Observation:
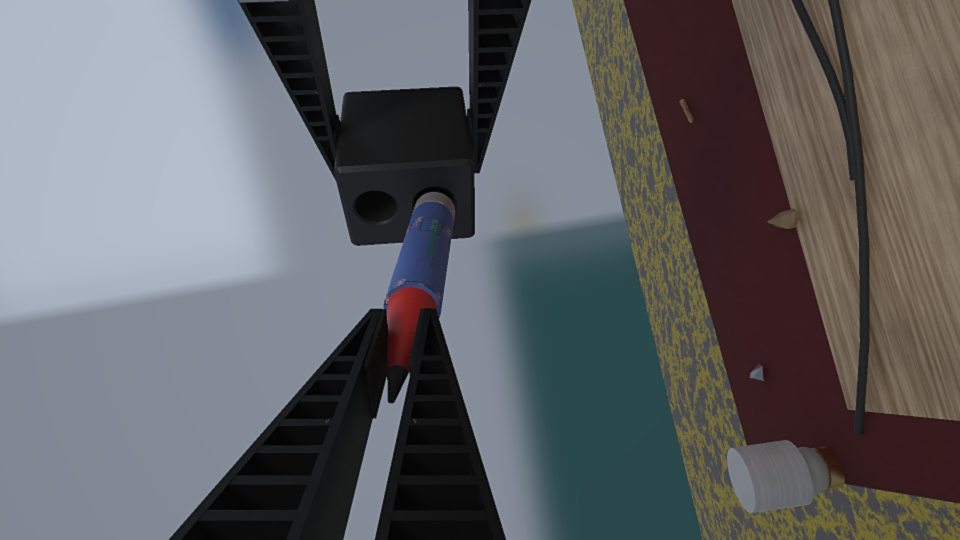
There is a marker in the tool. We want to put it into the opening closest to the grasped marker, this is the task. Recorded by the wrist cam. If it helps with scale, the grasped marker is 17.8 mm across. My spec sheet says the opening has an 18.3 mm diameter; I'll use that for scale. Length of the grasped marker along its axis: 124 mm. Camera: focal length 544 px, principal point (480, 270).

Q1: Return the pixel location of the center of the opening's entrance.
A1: (434, 204)
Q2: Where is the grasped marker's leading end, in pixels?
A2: (435, 210)
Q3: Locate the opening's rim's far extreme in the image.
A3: (435, 219)
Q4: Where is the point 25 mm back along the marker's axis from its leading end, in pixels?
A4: (429, 233)
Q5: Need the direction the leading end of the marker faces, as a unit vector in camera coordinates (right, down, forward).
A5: [0.01, -0.46, 0.89]
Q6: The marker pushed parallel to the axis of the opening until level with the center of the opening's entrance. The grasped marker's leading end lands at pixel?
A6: (434, 204)
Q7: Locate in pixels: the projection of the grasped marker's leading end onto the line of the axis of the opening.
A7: (435, 210)
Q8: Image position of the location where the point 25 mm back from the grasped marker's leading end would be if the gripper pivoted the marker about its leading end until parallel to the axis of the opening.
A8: (437, 250)
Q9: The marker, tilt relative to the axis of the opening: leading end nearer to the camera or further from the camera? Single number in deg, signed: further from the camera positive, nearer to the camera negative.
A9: +20.3
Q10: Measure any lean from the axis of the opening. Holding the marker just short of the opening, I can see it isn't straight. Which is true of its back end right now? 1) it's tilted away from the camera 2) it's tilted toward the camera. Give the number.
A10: 2
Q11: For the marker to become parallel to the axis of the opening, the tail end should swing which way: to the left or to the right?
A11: Right
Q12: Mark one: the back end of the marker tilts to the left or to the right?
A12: left
